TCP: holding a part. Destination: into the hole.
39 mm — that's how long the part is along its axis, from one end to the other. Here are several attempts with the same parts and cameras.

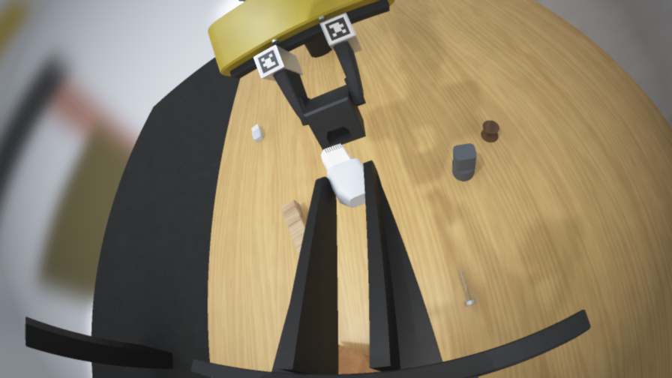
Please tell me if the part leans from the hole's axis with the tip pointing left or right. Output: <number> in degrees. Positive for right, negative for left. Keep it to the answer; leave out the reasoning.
-22.5
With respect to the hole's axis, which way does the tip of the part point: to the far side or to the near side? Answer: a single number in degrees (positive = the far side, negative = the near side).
-4.7
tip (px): (332, 151)
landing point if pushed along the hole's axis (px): (333, 138)
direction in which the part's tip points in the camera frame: [-0.36, -0.68, 0.64]

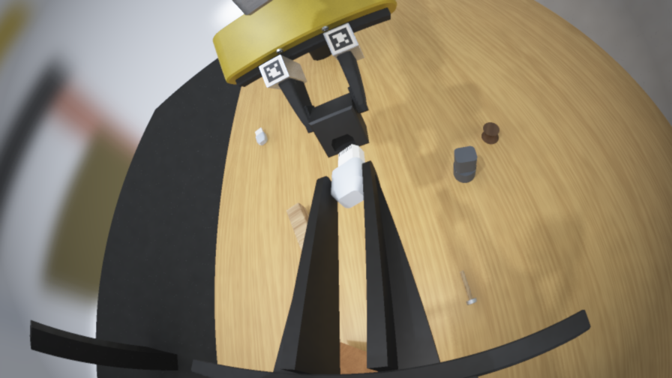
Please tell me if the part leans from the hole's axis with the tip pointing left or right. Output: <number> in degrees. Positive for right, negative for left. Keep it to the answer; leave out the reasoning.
0.0
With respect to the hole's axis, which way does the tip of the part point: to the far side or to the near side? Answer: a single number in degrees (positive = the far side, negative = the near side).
0.0
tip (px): (349, 153)
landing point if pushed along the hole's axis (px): (349, 139)
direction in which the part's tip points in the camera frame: [0.03, -0.66, 0.75]

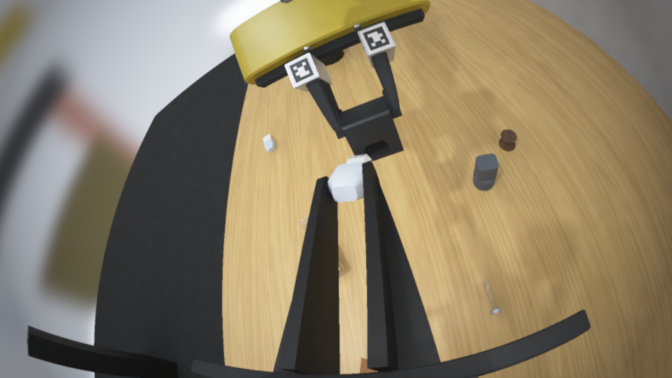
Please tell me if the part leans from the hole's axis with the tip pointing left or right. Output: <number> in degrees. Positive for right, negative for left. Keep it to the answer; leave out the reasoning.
11.8
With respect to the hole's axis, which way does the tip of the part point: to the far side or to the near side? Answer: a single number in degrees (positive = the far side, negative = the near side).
13.2
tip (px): (359, 161)
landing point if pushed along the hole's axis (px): (359, 156)
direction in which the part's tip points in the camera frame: [0.27, -0.47, 0.84]

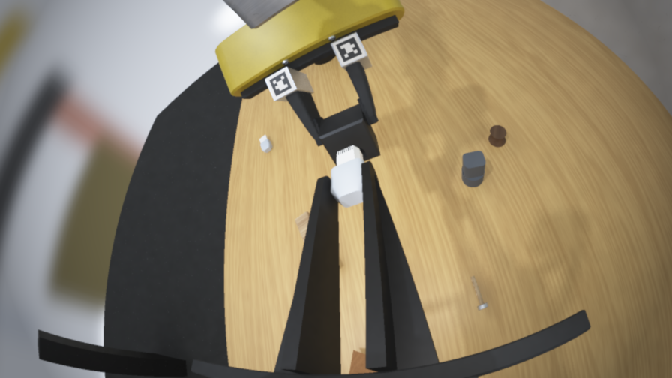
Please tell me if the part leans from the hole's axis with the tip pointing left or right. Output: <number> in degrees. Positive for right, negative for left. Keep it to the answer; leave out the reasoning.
-1.4
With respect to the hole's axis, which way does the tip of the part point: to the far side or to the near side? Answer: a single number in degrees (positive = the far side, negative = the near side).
0.5
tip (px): (348, 153)
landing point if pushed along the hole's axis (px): (348, 145)
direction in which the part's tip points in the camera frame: [-0.01, -0.65, 0.76]

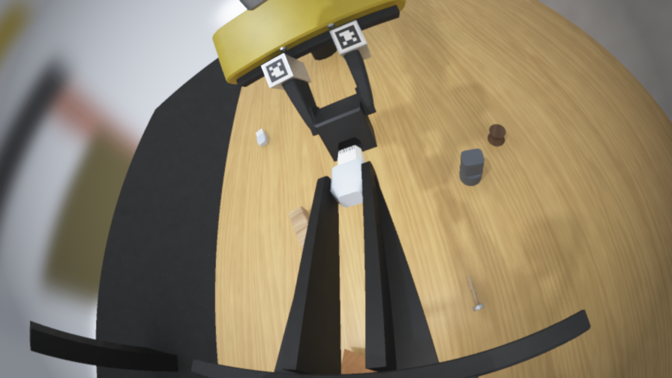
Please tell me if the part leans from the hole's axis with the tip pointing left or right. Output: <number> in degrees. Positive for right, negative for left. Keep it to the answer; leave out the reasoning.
0.0
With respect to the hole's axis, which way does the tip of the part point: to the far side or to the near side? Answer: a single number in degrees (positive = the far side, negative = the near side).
0.0
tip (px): (349, 153)
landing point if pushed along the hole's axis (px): (349, 145)
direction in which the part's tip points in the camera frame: [0.03, -0.66, 0.75]

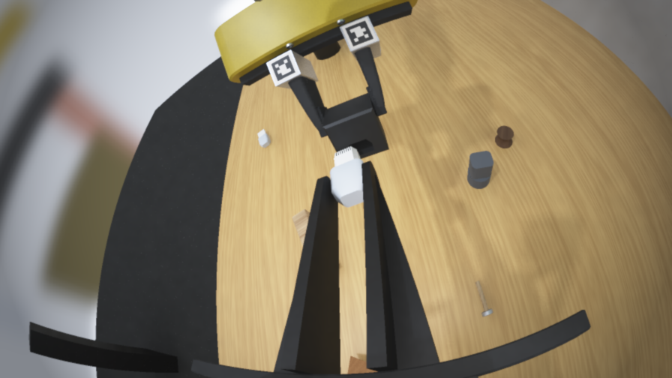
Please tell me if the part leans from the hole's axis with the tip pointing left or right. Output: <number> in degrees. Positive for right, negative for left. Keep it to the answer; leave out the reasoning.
-5.2
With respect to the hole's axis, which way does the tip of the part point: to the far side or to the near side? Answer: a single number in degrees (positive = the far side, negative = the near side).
1.8
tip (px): (345, 155)
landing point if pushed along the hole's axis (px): (345, 154)
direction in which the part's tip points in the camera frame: [-0.06, -0.63, 0.78]

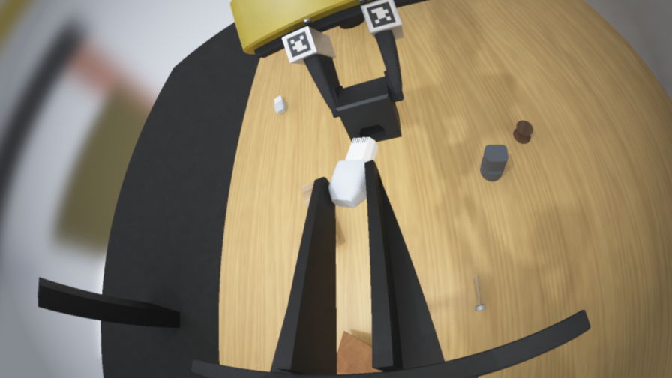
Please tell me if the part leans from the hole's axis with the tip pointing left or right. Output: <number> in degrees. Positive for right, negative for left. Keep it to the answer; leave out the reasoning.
11.7
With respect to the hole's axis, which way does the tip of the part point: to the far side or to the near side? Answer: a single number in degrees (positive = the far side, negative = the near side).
-14.0
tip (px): (364, 142)
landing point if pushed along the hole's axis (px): (364, 136)
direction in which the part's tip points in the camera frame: [0.31, -0.85, 0.42]

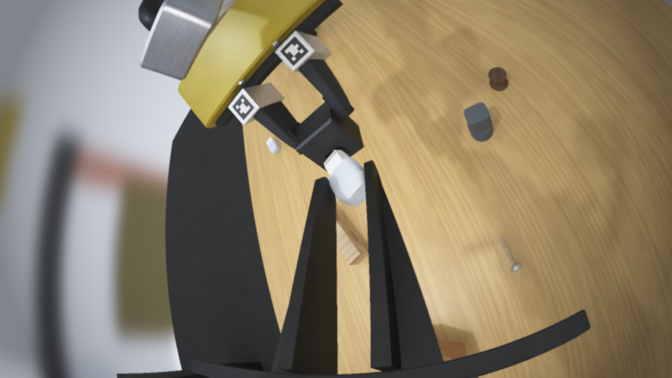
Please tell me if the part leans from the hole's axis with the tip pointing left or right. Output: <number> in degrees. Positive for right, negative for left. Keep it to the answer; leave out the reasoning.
-15.8
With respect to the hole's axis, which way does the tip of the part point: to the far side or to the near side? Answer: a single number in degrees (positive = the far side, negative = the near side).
12.6
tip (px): (334, 159)
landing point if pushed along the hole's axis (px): (333, 154)
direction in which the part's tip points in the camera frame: [-0.32, -0.52, 0.80]
